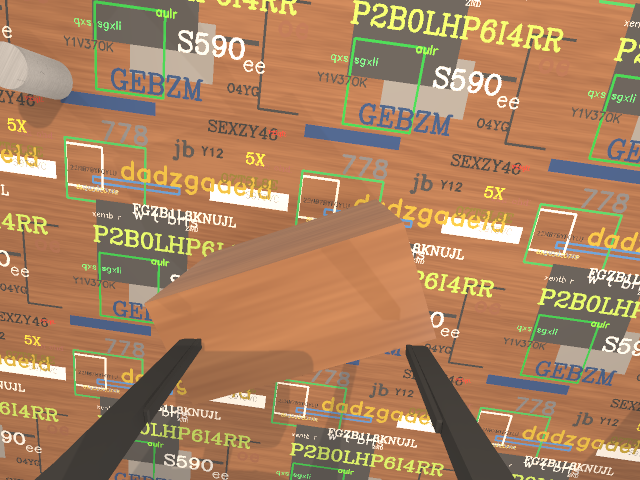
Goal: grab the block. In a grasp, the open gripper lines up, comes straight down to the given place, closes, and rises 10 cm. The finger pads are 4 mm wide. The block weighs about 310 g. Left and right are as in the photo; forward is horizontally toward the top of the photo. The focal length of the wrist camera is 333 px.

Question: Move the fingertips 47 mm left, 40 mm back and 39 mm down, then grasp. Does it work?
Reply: No
